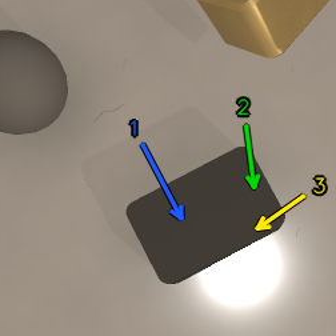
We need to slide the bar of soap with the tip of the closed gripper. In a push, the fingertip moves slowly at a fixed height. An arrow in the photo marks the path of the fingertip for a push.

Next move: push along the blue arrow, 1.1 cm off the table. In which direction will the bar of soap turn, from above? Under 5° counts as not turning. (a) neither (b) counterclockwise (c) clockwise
b
